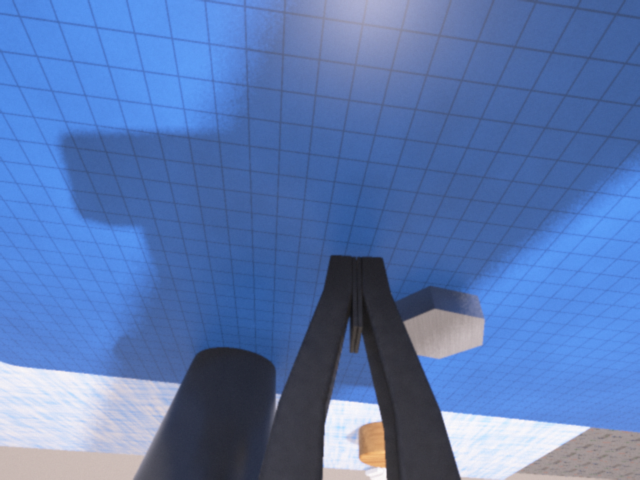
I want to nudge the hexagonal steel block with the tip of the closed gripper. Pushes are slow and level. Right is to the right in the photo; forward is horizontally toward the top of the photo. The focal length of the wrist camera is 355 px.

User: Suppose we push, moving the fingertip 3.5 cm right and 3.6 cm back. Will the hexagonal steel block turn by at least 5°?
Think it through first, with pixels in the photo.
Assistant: The push goes from (355, 270) to (421, 319).
In the photo, it goes mostly right.
The center of mass is at (435, 324).
The push's line passes through the center of mass.
Pushing right, through the center of mass, slides it with almost no turn.
Answer: No.
